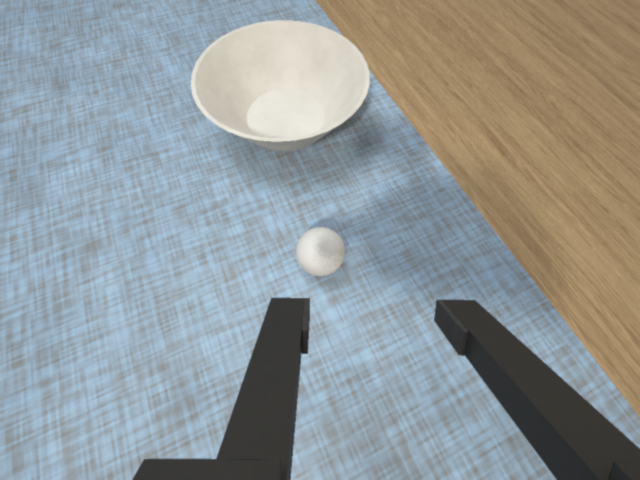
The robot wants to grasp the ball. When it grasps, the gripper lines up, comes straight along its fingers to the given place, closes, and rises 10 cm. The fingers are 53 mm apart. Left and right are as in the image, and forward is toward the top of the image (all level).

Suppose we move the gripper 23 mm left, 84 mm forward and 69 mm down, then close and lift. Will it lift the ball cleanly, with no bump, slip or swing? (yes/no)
no

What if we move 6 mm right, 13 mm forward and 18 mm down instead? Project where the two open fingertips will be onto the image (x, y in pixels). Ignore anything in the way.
[322, 290] and [429, 291]

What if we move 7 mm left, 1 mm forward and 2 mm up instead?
[293, 305] and [420, 306]
